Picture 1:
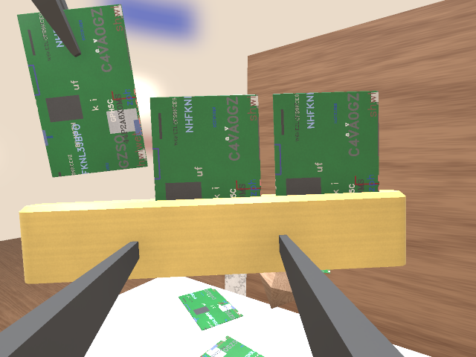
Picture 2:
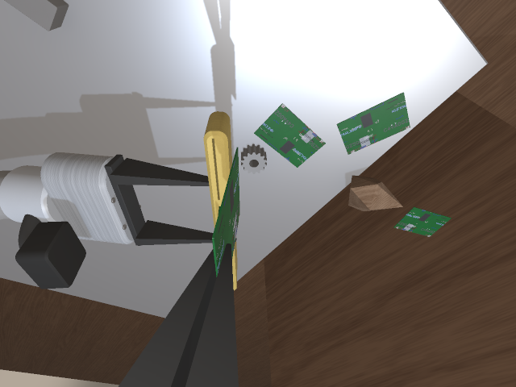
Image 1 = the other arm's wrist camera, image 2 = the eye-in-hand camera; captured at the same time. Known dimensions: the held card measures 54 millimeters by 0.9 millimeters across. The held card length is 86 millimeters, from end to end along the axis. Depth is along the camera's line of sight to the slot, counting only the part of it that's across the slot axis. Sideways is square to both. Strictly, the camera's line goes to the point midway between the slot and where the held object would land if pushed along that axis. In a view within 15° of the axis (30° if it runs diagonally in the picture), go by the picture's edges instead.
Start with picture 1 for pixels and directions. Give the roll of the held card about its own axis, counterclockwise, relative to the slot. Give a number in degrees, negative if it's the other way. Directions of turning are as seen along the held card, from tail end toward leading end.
0
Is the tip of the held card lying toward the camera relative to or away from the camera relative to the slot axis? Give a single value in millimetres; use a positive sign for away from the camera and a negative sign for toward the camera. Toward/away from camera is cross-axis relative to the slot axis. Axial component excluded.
15.6
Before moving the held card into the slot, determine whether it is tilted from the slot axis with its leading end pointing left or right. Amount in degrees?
6° right
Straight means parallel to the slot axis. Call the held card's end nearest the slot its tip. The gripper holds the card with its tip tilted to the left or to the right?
The tip is tilted to the right.
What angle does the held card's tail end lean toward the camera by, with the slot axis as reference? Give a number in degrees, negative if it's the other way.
2
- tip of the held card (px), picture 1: (100, 171)
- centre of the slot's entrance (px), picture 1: (86, 203)
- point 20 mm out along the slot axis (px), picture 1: (84, 163)
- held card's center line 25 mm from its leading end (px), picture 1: (92, 127)
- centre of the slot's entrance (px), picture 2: (216, 172)
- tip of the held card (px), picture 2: (238, 182)
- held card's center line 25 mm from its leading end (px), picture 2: (234, 203)
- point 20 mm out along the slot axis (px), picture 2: (213, 187)
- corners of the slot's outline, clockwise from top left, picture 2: (211, 139), (214, 139), (219, 199), (217, 199)
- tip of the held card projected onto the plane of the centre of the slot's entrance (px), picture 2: (239, 170)
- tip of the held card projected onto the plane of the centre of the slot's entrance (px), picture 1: (102, 199)
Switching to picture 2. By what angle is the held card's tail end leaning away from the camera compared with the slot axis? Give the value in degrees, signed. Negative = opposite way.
-4
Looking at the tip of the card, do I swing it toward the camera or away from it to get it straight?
Toward
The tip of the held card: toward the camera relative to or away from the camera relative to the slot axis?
toward
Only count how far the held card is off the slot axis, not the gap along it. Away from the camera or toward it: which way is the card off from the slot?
toward
